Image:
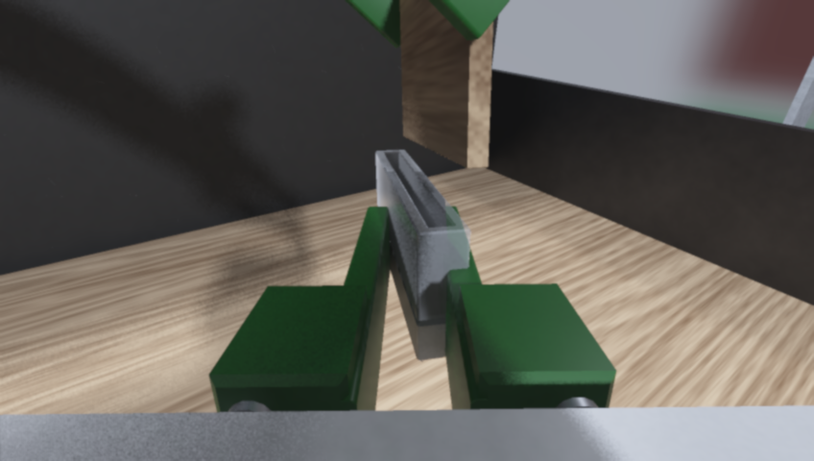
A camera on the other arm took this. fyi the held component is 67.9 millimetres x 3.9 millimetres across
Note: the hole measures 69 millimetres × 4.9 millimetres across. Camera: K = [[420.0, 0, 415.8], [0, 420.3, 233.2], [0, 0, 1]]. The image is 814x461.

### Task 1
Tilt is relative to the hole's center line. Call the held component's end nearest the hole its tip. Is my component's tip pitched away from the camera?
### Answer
No.

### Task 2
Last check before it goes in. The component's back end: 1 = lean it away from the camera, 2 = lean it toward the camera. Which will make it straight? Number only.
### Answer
2

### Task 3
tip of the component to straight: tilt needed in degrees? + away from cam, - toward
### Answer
+5°

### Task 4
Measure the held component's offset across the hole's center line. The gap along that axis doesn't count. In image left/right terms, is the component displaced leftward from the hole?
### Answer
No

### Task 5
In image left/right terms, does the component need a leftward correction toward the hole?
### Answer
Yes

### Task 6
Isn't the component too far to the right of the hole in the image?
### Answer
Yes
